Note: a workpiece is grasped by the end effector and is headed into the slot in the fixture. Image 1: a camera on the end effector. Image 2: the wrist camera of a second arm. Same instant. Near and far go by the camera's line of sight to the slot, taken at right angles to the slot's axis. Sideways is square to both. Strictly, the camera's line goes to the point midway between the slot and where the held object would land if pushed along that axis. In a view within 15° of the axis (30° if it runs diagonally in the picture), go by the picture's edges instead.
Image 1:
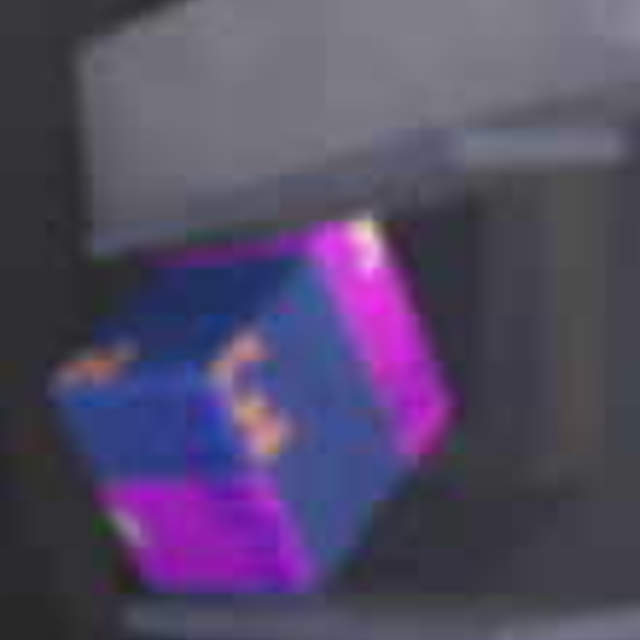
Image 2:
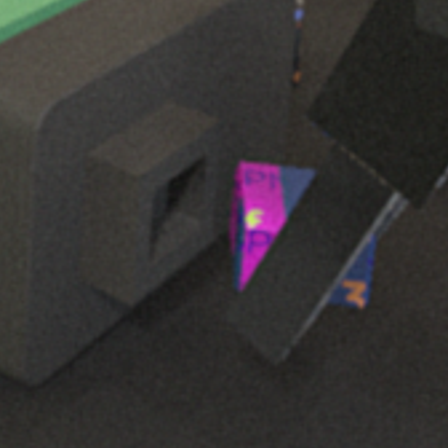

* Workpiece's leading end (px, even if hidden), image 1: [329, 310]
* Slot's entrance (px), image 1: [394, 290]
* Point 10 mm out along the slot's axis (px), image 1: [328, 290]
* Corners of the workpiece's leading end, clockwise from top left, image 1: [217, 222], [361, 200], [442, 400], [300, 409]
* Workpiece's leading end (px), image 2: [235, 225]
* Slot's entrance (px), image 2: [178, 209]
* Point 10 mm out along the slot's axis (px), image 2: [226, 230]
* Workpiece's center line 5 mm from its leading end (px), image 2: [263, 228]
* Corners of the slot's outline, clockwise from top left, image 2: [152, 191], [206, 153], [201, 226], [148, 268]
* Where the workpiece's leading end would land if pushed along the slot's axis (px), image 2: [182, 202]
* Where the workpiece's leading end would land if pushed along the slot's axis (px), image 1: [401, 309]

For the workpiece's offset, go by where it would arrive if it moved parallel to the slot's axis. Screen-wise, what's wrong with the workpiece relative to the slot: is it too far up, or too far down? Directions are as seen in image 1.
It's too far down on the screen.

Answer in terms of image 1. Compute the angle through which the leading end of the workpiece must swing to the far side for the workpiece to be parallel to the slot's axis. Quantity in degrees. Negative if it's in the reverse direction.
1.1

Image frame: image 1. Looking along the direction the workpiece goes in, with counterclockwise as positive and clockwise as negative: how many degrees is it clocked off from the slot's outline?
7.5°

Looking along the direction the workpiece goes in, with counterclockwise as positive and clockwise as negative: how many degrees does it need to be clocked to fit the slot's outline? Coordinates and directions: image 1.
-7.5°

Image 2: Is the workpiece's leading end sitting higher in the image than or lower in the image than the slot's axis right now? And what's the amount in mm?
Higher, 1.4 mm
